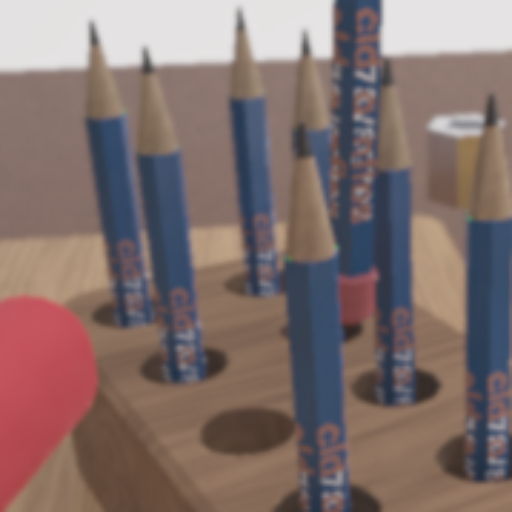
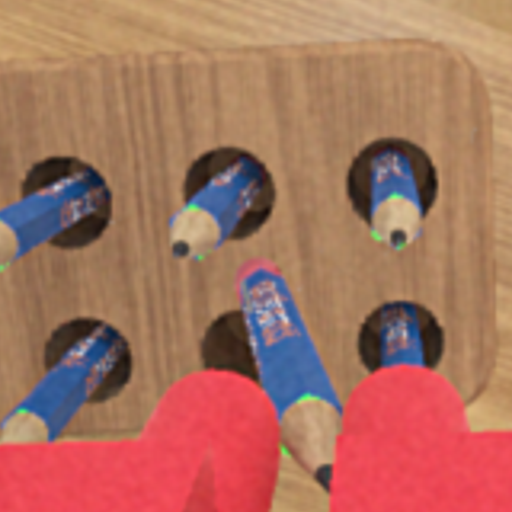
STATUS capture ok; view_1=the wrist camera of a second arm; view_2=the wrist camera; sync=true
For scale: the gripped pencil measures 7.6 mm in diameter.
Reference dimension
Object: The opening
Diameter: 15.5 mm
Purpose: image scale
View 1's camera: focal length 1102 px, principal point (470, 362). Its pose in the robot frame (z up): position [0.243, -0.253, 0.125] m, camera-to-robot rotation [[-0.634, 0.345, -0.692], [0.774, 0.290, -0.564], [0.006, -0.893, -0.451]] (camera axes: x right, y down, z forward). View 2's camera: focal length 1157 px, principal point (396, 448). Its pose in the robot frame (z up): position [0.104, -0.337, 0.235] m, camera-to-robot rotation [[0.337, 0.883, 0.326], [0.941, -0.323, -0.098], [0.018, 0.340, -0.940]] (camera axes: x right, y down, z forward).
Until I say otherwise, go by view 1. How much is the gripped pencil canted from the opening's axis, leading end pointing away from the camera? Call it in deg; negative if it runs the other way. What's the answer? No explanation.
9.0

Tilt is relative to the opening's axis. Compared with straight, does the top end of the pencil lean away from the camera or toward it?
toward

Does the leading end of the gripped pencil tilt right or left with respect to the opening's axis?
Left

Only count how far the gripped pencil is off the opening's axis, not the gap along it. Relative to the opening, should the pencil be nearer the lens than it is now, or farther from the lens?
Nearer
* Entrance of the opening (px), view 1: (247, 429)
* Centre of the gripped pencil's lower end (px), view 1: (349, 314)
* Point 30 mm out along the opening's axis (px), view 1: (230, 254)
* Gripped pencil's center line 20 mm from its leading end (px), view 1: (352, 200)
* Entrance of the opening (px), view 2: (244, 352)
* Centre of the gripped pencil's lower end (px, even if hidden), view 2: (258, 280)
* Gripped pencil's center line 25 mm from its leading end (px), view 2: (271, 317)
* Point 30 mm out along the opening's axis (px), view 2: (224, 404)
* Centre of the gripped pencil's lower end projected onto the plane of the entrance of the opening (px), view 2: (268, 258)
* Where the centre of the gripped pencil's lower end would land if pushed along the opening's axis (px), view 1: (354, 416)

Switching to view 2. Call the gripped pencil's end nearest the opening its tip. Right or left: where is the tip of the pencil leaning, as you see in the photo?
left
